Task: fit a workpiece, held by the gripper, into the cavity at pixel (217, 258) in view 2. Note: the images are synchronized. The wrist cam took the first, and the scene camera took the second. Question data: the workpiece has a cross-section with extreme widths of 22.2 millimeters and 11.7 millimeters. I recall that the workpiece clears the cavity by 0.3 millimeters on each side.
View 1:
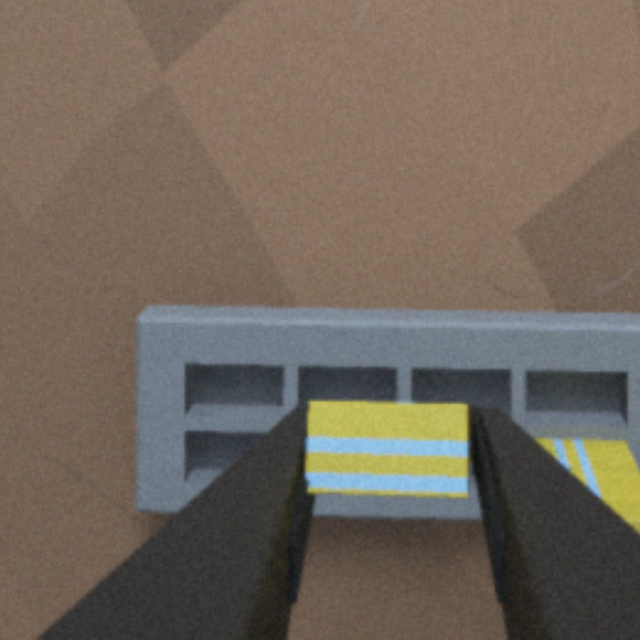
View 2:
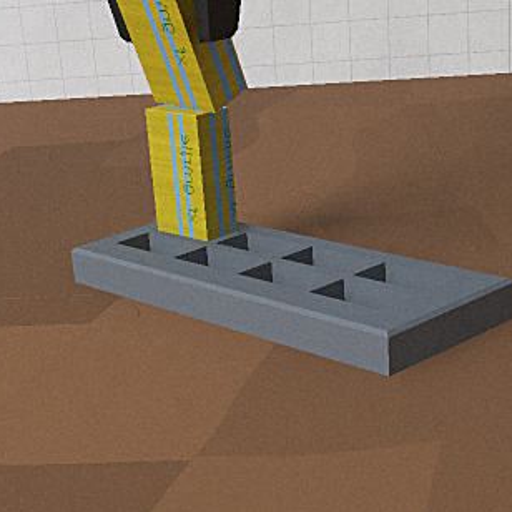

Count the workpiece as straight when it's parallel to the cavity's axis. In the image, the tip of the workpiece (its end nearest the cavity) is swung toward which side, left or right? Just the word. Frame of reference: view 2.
right

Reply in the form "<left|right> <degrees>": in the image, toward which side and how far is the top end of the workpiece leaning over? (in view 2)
left 13.4

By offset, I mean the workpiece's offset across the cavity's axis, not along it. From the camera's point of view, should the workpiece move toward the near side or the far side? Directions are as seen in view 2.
Toward the far side.

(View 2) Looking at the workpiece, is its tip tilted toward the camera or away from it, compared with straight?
away

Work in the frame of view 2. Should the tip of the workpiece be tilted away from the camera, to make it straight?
No

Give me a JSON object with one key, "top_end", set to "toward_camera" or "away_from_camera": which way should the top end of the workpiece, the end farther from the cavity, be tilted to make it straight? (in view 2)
{"top_end": "away_from_camera"}
